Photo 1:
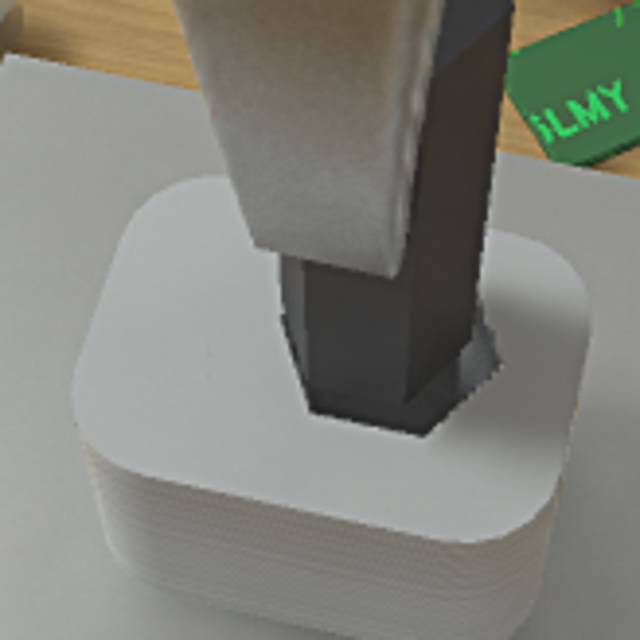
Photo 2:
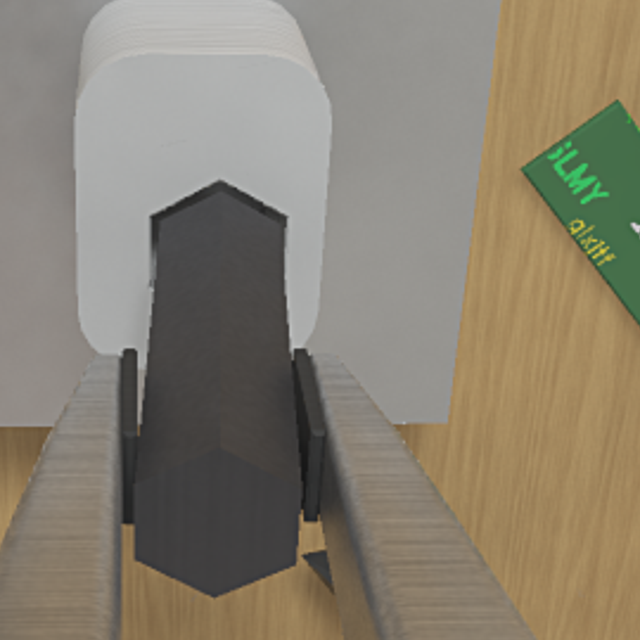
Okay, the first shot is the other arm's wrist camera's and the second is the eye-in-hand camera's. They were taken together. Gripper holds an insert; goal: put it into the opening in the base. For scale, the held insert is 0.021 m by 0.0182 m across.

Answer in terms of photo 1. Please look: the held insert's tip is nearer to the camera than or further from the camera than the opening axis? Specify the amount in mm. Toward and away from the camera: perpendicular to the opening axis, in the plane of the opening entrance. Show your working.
Photo 1: tip at x=375, y=320, opening at x=391, y=339
Photo 2: tip at x=219, y=253, opening at x=217, y=253
Let g be the gap along the axis, d the offset away from photo 1's camera, and s the offset to the right in photo 1
s ≈ -1.7 mm
In photo 1 it looks 2.0 mm out along the axis: 0.48 g + 0.88 d + 0.01 s = 2.0
In photo 2 it looks 0.2 mm across the axis (right is positive): 1.0 d + 0.06 s = 0.2
Solving: g = 3.6 mm, d = 0.3 mm
Answer: 0.3 mm further
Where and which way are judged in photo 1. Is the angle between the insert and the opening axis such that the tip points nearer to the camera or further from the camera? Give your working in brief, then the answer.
Tip at x=375, y=320
10 mm back along its center line: x=376, y=279
If it were straight, that would be at x=376, y=273
The difference has a component of 5.9 px nearer to the camera
At about 8.29 px/mm, that's 5.9 / 8.29 = 0.7 mm
Its rear end leans asin(0.7 / 10) = 4° that way, so its tip points further from the camera
Answer: Further
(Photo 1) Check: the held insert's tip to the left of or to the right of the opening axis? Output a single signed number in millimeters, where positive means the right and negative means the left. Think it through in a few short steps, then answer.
Tip at x=375, y=320, opening at x=391, y=339
Gap along the axis ≈ 3.5 mm
Pushed straight in, it lands at x=375, y=336
Its miss has a component of 16.1 px to the left
Scale that way ≈ 9.2 px/mm
Offset = 16.1 / 9.2 = 1.8 mm
Answer: -1.8
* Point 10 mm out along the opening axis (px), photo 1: x=392, y=293
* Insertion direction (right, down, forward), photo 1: [-0.01, 0.50, 0.86]
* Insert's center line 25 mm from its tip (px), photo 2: x=218, y=337
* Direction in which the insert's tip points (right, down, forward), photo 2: [0.02, -0.47, 0.88]
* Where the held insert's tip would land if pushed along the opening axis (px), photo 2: x=217, y=243
